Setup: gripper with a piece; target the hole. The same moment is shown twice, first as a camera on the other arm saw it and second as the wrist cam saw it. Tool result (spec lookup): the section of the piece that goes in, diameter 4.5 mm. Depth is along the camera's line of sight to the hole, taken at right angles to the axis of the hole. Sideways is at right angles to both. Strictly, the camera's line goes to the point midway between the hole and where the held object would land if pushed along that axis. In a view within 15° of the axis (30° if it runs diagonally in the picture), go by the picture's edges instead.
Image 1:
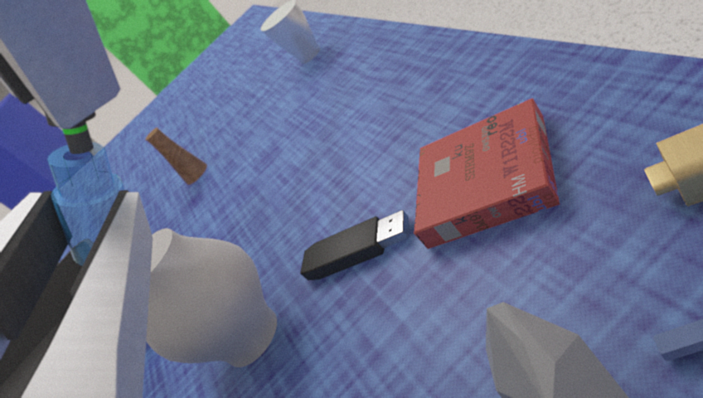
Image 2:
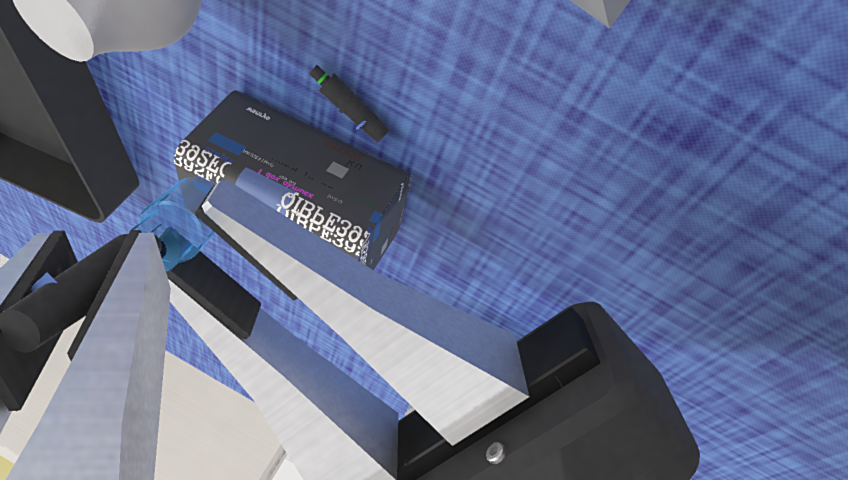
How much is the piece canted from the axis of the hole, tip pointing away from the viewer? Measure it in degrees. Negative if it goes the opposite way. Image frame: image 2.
-3.6
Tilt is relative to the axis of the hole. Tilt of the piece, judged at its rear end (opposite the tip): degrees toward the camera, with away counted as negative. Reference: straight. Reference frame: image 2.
-3.6°
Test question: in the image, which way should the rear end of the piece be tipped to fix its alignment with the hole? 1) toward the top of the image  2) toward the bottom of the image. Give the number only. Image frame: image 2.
2
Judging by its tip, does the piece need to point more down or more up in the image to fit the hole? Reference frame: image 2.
up
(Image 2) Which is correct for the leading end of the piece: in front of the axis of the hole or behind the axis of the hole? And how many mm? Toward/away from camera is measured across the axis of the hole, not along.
1 mm in front
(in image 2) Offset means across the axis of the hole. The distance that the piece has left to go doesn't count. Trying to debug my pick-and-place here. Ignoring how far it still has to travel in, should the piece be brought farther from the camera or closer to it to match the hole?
Farther
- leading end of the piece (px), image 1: (82, 150)
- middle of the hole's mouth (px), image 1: (76, 154)
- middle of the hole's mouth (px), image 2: (153, 248)
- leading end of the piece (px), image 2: (151, 243)
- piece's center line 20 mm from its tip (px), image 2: (84, 287)
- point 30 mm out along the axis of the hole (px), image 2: (67, 328)
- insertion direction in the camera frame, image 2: [0.06, -0.39, 0.92]
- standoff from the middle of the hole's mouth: 0 mm
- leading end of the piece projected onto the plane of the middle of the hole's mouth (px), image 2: (152, 242)
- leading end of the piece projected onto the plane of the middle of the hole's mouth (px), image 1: (82, 151)
